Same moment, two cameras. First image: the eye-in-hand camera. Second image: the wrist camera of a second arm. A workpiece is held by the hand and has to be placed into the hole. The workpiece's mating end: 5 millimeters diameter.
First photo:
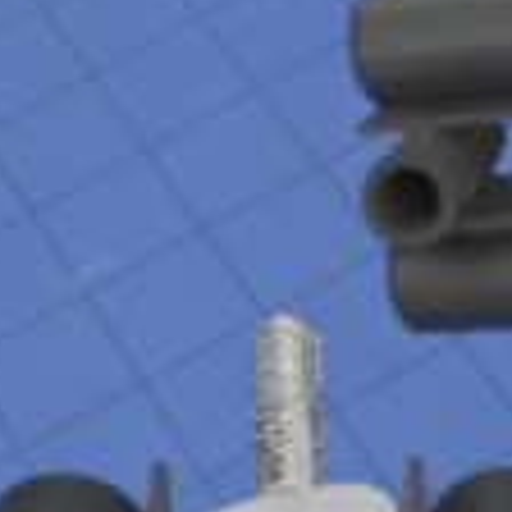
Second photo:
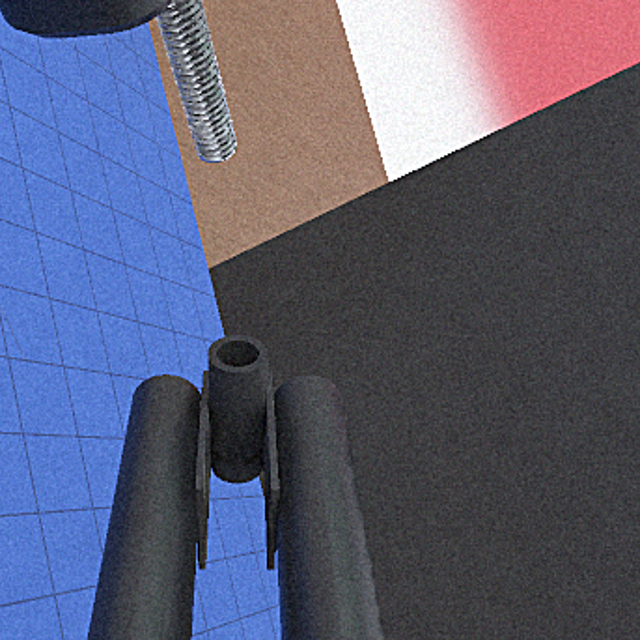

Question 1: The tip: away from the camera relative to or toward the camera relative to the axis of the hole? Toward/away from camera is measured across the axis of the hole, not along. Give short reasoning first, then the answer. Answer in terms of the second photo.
The second photo: tip at (217, 149), hole at (237, 353)
The first photo: tip at (286, 340), hole at (408, 200)
Let g be the gap along the axis, d the offset away from the second photo's camera, and s the offset to the right in the second photo
s ≈ -2.6 mm
In the second photo it looks 23.9 mm out along the axis: 0.79 g + 0.61 d + 0.01 s = 23.9
In the first photo it looks -0.1 mm across the axis (right is positive): -0.65 d - 0.76 s = -0.1
Solving: g = 27.8 mm, d = 3.2 mm
=> Away

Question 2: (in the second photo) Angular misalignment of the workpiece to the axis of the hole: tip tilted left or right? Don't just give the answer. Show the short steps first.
Tip at (217, 149)
10 mm back along its center line: (196, 73)
If it were straight, that would be at (216, 59)
The difference has a component of 19.4 px left
At about 9.21 px/mm, that's 19.4 / 9.21 = 2.1 mm
Its tail end leans asin(2.1 / 10) = 12° that way, so its tip points right
=> Right

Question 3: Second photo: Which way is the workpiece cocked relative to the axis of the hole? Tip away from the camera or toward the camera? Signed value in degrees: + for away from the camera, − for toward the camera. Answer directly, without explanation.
16
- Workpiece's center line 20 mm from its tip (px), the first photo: (287, 486)
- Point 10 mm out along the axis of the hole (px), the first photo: (378, 234)
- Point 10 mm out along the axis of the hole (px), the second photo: (238, 293)
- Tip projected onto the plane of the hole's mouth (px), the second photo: (219, 339)
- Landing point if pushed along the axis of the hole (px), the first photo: (379, 232)

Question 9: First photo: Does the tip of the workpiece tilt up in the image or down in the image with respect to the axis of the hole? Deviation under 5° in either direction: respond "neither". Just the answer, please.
Up

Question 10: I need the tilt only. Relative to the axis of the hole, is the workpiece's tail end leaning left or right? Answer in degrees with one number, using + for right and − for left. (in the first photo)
18

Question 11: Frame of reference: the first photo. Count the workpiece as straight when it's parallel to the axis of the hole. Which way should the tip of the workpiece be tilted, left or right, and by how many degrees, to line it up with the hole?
Right, 18 degrees

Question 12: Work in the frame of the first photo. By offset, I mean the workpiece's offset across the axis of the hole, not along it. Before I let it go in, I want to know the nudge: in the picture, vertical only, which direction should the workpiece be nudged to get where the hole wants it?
Up

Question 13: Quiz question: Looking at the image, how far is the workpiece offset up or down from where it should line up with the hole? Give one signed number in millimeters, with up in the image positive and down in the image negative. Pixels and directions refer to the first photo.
-3.2 mm
